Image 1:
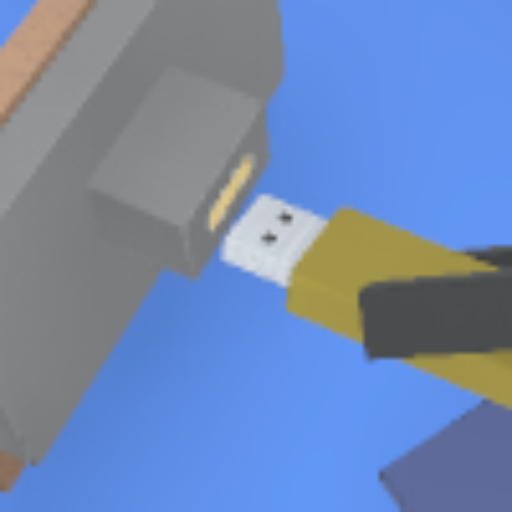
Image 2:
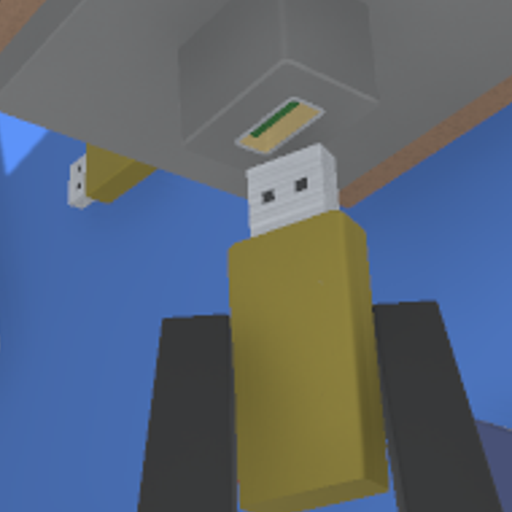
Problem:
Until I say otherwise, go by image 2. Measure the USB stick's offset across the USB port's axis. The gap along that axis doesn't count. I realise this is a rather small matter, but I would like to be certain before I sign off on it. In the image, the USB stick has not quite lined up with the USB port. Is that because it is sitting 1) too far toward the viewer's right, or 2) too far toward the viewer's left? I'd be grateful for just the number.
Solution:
1
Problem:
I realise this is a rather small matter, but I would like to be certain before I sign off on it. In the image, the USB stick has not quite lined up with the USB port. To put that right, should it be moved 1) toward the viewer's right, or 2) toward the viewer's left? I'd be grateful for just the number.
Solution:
2
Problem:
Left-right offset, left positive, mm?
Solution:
-1.2 mm
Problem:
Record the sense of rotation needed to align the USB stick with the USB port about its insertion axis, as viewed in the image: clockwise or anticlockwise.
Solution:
anticlockwise
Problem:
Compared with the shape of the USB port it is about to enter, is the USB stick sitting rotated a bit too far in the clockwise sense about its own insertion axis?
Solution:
Yes
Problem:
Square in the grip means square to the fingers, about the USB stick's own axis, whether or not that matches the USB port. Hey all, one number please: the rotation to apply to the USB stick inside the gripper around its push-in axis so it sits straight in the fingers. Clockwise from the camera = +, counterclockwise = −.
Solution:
30°
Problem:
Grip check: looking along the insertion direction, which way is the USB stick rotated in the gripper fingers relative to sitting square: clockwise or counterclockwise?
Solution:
Counterclockwise
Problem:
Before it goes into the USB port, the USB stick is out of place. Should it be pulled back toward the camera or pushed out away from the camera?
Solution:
Pulled back
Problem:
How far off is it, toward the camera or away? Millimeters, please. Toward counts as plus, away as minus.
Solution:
-4.4 mm
